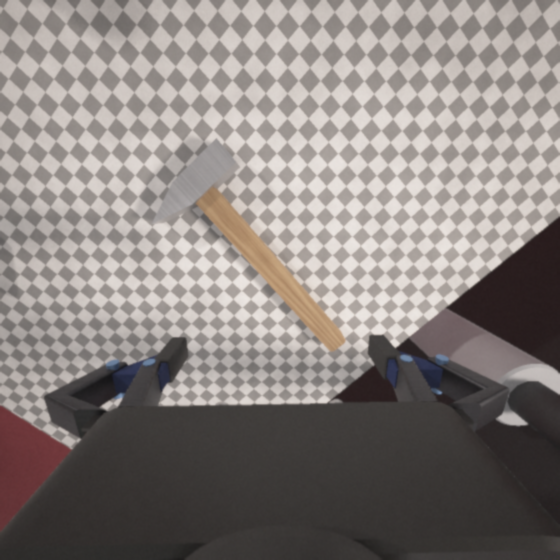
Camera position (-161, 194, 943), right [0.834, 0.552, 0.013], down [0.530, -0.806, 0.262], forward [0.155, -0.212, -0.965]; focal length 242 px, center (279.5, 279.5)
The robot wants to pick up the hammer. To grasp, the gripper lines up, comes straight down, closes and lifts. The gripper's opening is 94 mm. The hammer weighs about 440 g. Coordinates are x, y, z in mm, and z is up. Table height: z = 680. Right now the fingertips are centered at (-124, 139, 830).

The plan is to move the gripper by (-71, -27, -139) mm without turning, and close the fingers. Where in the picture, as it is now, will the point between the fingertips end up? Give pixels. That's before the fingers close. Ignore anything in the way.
(207, 262)

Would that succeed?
No.

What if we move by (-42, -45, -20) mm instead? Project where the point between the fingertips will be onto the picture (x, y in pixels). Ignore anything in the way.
(180, 349)

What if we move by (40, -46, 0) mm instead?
(292, 437)

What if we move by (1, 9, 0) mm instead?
(290, 333)
